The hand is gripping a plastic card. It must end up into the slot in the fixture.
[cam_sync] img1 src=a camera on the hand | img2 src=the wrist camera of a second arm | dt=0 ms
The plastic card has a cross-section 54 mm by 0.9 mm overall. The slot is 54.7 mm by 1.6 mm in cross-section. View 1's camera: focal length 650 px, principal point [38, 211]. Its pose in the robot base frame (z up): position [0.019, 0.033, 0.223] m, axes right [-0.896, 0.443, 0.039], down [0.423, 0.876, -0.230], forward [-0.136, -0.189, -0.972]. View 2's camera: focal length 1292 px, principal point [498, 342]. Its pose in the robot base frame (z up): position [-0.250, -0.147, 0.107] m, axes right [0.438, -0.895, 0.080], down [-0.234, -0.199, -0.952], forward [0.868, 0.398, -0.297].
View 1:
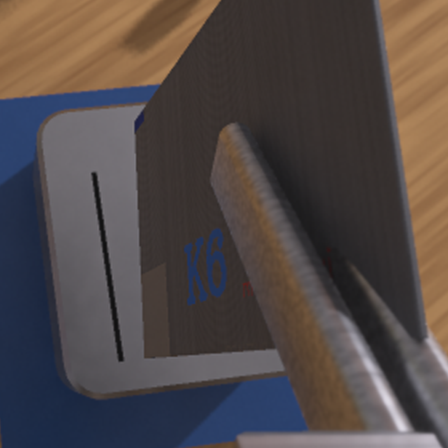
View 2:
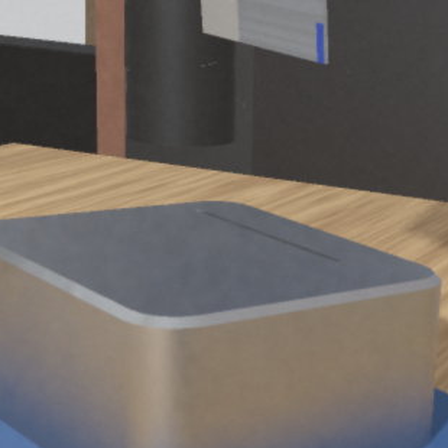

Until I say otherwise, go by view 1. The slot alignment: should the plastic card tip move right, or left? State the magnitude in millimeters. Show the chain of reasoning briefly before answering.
Lower end at [140, 235], slot at [107, 263]
Gap along the axis ≈ 40.7 mm
Pushed straight in, it lands at [113, 262]
Its miss has a component of 6.3 px right
Scale that way ≈ 3.49 px/mm
Offset = 6.3 / 3.49 = 1.8 mm
So: 1.8 mm left
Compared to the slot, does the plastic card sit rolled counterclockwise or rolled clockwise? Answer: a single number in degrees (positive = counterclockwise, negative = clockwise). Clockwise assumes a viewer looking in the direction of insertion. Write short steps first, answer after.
Across its lower end, its midline runs from [136, 127] to [145, 351]
Matched to the slot, that would run from [123, 127] to [159, 351]
So it's rolled about 7° clockwise
So: -7
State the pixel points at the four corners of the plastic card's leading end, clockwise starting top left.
[134, 127], [138, 127], [147, 351], [143, 351]
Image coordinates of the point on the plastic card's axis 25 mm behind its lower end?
[177, 207]
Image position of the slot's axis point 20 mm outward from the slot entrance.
[118, 251]
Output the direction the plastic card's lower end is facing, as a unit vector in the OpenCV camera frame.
[-0.12, 0.24, 0.96]
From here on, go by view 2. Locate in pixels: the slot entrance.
[263, 233]
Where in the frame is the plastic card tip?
[261, 47]
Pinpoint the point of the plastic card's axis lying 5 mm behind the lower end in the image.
[260, 23]
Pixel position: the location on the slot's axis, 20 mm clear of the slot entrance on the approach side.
[265, 144]
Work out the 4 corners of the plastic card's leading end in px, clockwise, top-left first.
[205, 33], [209, 33], [324, 63], [320, 63]
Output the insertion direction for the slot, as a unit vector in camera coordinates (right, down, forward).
[-0.08, 0.95, 0.30]
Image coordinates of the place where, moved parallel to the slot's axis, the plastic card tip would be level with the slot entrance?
[256, 234]
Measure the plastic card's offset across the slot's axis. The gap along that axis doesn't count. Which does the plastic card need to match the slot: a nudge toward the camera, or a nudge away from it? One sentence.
It needs a nudge away from the camera.
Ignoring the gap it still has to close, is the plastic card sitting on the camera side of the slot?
Yes
